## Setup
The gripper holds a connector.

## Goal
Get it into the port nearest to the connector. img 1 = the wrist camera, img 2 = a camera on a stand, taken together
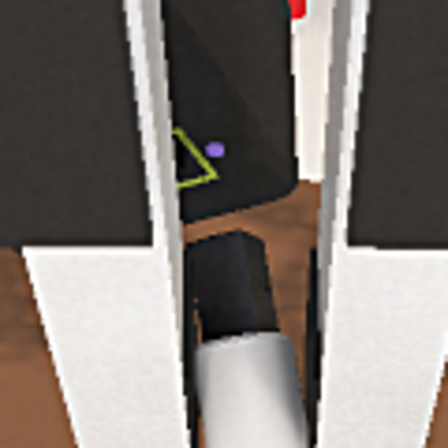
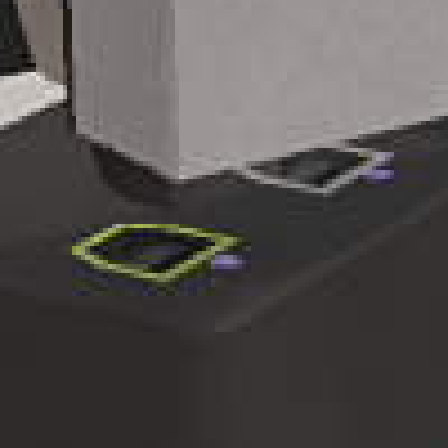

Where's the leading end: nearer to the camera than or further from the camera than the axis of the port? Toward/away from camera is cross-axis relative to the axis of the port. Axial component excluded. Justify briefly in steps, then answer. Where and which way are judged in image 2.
Image 2: leading end at [164, 169], port at [147, 249]
Image 1: leading end at [223, 240], port at [163, 163]
Let g be the gap along the axis, d the offset away from image 2's camera, and s the offset to the right in image 2
s ≈ 1.3 mm
In image 2 it looks 5.6 mm out along the axis: 0.94 g + 0.34 d = 5.6
In image 1 it looks 6.8 mm across the axis (right is positive): -0.87 d + 0.5 s = 6.8
Solving: g = 8.5 mm, d = -7.1 mm
Final answer: nearer
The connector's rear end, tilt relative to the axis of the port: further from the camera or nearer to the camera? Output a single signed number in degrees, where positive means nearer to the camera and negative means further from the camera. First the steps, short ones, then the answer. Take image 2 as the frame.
If it were straight, the connector would be seen about 71° from end-on
It's seen about 53° from end-on
Its rear end leans 71 - 53 = 18° nearer to the camera, so its leading end points further from the camera
Final answer: 18
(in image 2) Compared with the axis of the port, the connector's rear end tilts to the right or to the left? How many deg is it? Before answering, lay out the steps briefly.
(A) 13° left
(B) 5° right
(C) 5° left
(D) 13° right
Leading end at [164, 169]
10 mm back along its center line: [132, 60]
If it were straight, that would be at [163, 35]
The difference has a component of 31.8 px to the left
At about 14.15 px/mm, that's 31.8 / 14.15 = 2.2 mm
Its rear end leans asin(2.2 / 10) = 13° that way, so its leading end points to the right
Final answer: A
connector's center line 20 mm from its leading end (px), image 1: [253, 411]
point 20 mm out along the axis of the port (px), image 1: [164, 315]
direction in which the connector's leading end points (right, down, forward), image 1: [-0.17, -0.98, -0.03]
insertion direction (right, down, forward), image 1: [-0.06, -0.94, 0.35]
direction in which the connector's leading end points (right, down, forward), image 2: [0.25, 0.83, 0.49]
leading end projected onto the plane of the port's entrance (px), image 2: [165, 283]
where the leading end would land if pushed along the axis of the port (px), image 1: [221, 177]
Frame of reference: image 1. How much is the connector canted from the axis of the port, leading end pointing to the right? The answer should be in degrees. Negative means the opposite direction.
-9
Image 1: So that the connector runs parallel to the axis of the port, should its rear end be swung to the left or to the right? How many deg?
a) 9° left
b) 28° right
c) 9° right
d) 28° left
a
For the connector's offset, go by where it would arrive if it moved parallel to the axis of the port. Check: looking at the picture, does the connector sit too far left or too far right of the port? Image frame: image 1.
Too far right
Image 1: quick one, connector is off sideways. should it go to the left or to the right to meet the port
to the left
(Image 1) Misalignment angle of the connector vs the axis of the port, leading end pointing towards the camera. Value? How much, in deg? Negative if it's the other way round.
21
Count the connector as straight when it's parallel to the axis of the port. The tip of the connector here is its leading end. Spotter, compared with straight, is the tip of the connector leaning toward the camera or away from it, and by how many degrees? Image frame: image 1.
Toward the camera, 21°
